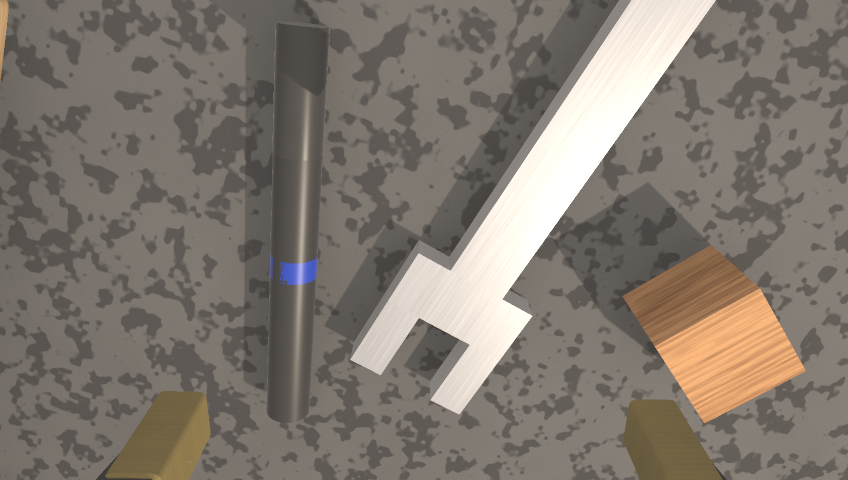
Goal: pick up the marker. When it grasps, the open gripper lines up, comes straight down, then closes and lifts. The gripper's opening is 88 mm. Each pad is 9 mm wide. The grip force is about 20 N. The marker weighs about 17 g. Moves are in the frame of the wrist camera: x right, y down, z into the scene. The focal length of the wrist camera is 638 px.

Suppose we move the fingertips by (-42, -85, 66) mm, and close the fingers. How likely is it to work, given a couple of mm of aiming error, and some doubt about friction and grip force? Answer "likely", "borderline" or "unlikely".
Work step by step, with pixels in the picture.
Open fingertips: (146, 86) and (426, 92)
Their height above the table: 6 mm
Way in: clear.
The fingers overlap it by 10 mm from their tips.
Width at the pads: 16 mm
Once gripped, the pads press on it head-on.
Weight: about 17 g
Center of mass: (294, 238), 50 mm horizontally from the middle of where it's gripped
The pads can hold that.
Answer: likely
